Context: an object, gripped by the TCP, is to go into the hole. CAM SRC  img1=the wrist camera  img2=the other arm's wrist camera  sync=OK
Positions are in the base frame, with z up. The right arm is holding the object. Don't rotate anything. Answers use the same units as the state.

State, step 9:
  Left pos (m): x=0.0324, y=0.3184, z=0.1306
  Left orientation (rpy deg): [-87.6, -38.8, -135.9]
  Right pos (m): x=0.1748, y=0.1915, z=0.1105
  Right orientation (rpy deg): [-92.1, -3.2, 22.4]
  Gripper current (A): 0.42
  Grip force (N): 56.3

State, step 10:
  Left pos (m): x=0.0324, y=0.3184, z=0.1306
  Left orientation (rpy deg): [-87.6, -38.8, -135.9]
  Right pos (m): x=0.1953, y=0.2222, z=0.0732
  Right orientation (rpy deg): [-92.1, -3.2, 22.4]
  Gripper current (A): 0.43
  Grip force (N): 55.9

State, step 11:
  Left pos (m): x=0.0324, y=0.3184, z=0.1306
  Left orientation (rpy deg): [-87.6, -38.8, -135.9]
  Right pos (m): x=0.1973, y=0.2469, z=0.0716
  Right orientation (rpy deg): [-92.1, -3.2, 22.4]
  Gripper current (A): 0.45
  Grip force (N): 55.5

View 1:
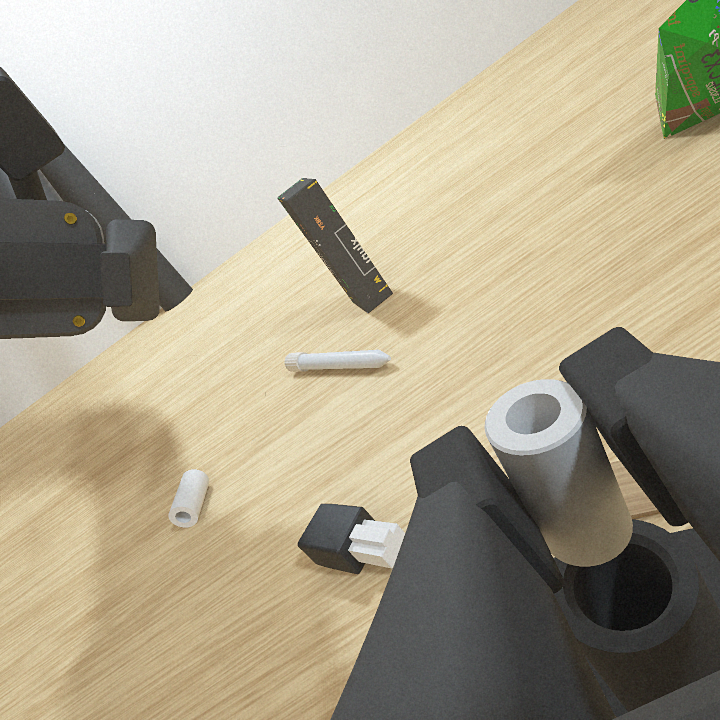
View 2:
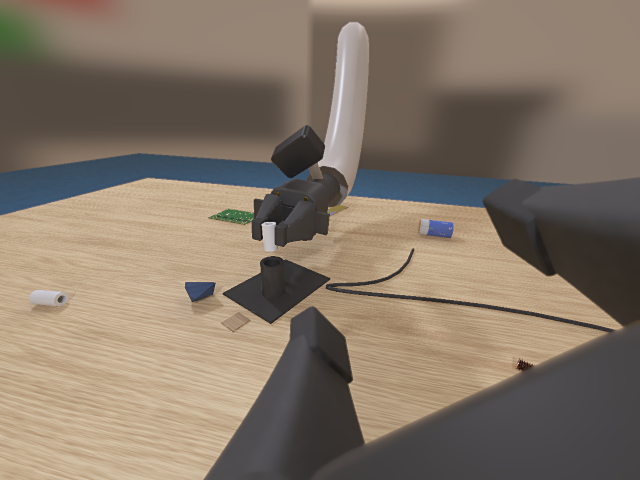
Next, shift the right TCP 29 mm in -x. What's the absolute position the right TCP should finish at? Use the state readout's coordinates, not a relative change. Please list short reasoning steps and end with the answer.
Now at x=0.1973, y=0.2469, z=0.0716
Move by x=-0.0290, y=0.0000, z=0.0000
x: 0.1973 - 0.0290 = 0.1683
y: 0.2469 + 0.0000 = 0.2469
z: 0.0716 + 0.0000 = 0.0716
=> x=0.1683, y=0.2469, z=0.0716
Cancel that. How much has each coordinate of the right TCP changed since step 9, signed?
x=0.0225, y=0.0554, z=-0.0389
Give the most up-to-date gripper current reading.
0.45 A
